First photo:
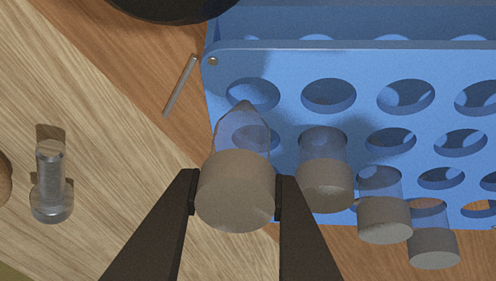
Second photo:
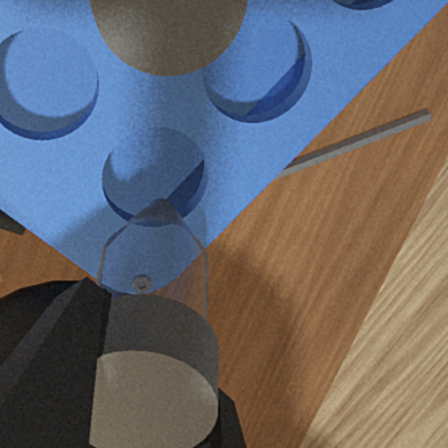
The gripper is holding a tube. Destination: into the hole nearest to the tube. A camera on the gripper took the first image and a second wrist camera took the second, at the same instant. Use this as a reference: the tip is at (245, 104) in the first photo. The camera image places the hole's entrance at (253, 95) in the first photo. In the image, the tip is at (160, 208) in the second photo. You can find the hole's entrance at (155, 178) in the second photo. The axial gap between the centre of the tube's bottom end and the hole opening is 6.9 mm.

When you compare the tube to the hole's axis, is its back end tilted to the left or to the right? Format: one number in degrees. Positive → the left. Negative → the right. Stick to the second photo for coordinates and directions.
+14

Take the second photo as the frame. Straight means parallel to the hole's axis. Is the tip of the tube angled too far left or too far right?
Too far right

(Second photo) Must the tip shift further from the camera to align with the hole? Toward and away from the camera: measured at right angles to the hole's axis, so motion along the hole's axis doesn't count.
No

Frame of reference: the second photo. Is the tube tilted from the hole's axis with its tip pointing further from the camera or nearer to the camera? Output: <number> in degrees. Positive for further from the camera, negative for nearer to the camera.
-7
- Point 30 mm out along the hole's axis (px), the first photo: (248, 158)
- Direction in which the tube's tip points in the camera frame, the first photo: [0.05, -0.63, 0.78]
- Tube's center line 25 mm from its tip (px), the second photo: (152, 289)
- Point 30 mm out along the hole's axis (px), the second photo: (178, 243)
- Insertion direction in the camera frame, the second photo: [-0.15, -0.47, 0.87]
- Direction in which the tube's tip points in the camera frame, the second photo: [0.05, -0.63, 0.78]
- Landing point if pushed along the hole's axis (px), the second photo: (155, 194)
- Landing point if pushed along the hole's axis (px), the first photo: (246, 91)
